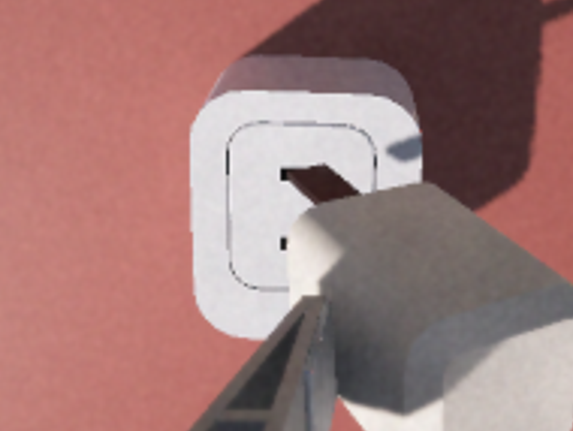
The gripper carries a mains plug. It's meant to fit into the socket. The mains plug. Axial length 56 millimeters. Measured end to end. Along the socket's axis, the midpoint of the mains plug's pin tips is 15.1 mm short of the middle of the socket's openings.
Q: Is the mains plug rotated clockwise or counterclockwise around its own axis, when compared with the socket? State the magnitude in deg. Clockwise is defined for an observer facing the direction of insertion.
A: counterclockwise, 3 degrees
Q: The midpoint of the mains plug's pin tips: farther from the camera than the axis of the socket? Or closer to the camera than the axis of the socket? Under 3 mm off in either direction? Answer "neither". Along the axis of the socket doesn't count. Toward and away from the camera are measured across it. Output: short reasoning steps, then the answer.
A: Tip at (307, 208), socket at (301, 209)
Gap along the axis ≈ 15.1 mm
Pushed straight in, it lands at (311, 175)
Its miss has a component of 34.6 px closer to the camera
Scale that way ≈ 5.48 px/mm
Offset = 34.6 / 5.48 = 6.3 mm
=> closer
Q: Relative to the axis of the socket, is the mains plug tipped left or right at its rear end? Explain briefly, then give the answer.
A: Tip at (307, 208)
50 mm back along its center line: (482, 373)
If it were straight, that would be at (284, 379)
The difference has a component of 199.9 px right
At about 8.97 px/mm, that's 199.9 / 8.97 = 22.3 mm
Its rear end leans asin(22.3 / 50) = 26° that way, so its tip points left
=> right
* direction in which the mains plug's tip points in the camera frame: [-0.52, -0.36, 0.77]
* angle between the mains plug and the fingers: 32 degrees
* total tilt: 26 degrees
